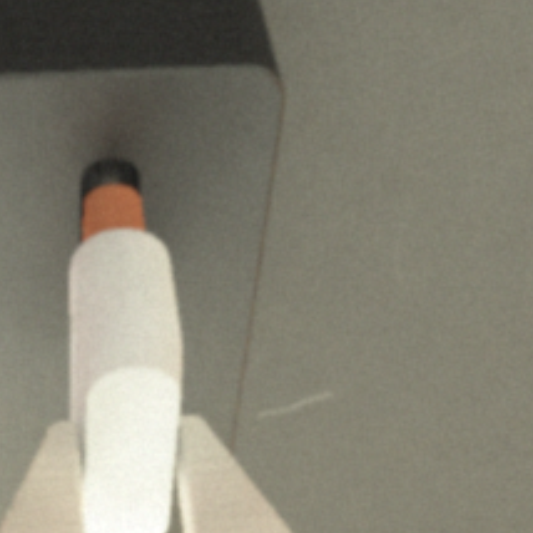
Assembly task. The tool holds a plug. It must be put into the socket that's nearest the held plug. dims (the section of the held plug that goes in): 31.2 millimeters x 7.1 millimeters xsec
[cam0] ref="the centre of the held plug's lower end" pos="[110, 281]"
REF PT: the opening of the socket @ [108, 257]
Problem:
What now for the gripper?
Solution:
It's lined up and straight, so guide it straight in.

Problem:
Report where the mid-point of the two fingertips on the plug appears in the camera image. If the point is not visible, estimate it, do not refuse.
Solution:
[125, 432]

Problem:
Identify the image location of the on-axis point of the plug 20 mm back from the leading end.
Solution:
[121, 389]

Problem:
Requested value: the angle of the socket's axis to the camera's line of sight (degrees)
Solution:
40

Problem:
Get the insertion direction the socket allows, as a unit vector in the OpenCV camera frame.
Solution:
[-0.05, -0.79, 0.61]

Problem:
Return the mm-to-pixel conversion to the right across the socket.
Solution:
7.4

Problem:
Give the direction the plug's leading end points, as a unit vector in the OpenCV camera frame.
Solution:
[-0.05, -0.79, 0.61]

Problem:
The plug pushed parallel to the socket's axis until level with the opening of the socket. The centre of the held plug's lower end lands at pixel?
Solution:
[107, 259]

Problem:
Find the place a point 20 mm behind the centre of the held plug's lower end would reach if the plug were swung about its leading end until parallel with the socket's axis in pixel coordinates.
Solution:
[122, 390]
